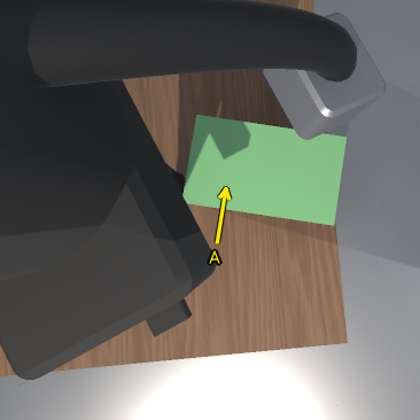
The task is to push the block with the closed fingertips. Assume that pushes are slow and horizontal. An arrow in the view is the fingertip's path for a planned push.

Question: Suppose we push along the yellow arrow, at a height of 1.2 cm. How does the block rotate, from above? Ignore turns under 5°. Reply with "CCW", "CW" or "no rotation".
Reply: CW
